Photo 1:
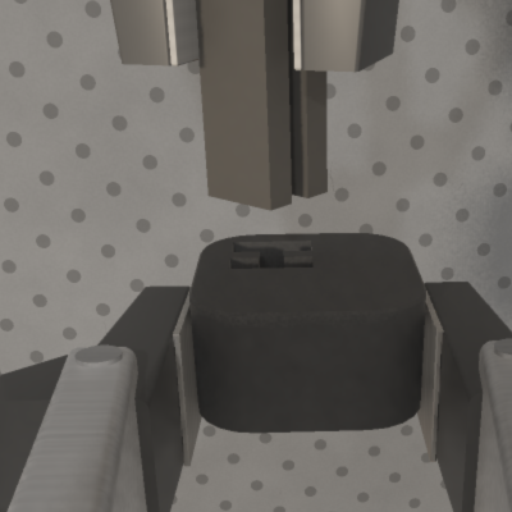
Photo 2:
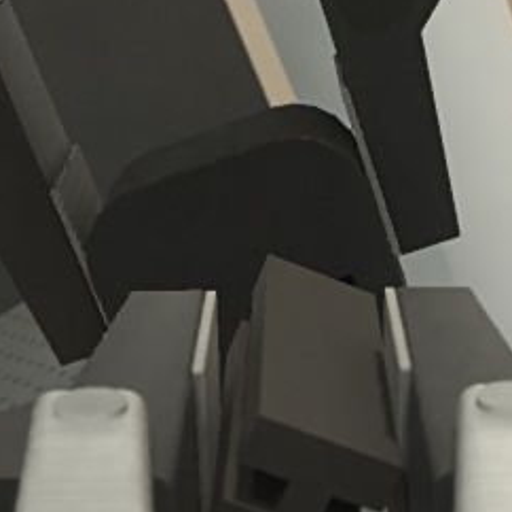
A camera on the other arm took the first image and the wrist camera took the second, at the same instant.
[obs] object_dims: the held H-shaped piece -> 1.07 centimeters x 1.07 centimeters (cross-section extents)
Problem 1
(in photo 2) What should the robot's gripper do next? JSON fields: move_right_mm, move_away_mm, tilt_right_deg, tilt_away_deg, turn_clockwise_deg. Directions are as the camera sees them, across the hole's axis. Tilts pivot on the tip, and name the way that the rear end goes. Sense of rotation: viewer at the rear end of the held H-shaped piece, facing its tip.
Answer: {"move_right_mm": 1.7, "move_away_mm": 5.3, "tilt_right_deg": 0, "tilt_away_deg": 0, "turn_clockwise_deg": -42}
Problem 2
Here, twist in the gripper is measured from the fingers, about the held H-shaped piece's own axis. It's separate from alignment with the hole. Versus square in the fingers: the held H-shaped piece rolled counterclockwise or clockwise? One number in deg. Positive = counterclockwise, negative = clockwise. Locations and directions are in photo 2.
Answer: -23
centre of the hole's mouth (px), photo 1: [271, 254]
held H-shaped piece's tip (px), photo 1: [268, 194]
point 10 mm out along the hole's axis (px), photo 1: [268, 182]
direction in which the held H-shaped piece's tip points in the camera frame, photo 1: [0.01, 0.89, 0.45]
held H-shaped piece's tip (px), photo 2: [300, 324]
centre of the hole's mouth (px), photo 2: [318, 340]
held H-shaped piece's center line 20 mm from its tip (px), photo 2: [301, 407]
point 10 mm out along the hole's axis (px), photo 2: [319, 377]
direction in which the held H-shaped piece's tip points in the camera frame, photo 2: [0.00, -0.39, 0.92]
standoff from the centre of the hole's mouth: 10 mm
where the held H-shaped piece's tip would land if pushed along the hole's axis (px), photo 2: [299, 291]
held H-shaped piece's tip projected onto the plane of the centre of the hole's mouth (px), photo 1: [270, 268]
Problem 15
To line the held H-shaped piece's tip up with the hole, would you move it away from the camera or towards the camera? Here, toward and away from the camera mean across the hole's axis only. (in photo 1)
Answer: away
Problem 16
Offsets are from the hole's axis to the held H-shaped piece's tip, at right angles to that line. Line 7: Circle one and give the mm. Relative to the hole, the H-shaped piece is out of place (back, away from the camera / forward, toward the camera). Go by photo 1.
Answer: Forward, toward the camera, 6 mm
